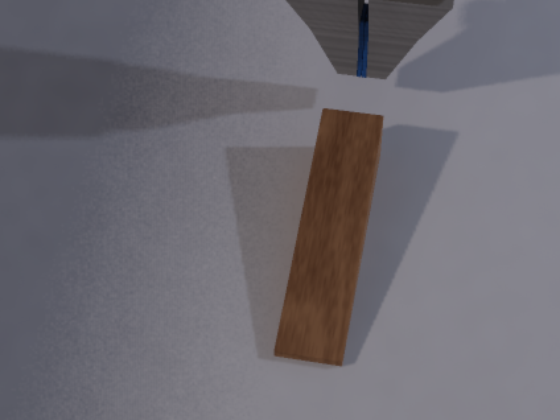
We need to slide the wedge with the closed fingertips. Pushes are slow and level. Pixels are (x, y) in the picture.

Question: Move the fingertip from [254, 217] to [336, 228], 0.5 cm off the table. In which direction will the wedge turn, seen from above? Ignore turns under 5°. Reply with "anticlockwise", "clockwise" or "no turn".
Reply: anticlockwise
